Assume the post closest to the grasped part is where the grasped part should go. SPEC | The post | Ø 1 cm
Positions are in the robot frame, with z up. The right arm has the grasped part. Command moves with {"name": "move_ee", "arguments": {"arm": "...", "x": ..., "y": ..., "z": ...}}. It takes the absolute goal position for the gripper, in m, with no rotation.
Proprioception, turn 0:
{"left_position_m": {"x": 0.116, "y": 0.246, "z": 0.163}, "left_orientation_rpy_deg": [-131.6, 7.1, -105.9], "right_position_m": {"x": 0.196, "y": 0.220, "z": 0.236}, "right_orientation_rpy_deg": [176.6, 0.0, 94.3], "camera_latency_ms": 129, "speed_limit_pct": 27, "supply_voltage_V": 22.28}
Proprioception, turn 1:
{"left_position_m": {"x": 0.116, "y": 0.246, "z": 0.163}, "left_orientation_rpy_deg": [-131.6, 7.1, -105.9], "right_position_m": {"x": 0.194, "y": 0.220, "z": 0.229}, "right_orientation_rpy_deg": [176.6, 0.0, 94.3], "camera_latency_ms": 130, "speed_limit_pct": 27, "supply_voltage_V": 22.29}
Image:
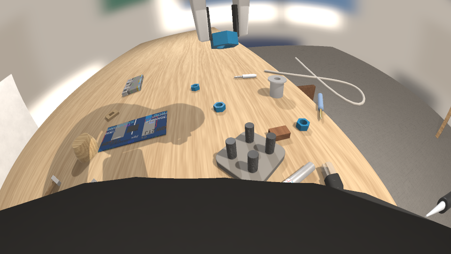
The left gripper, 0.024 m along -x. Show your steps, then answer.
Now at {"x": 0.116, "y": 0.246, "z": 0.163}
Move by {"x": -0.024, "y": 0.000, "z": 0.000}
x: 0.116 - 0.024 = 0.092
y: 0.246 + 0.000 = 0.246
z: 0.163 + 0.000 = 0.163
Final answer: {"name": "move_ee", "arguments": {"arm": "left", "x": 0.092, "y": 0.246, "z": 0.163}}
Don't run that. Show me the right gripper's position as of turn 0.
{"x": 0.196, "y": 0.220, "z": 0.236}
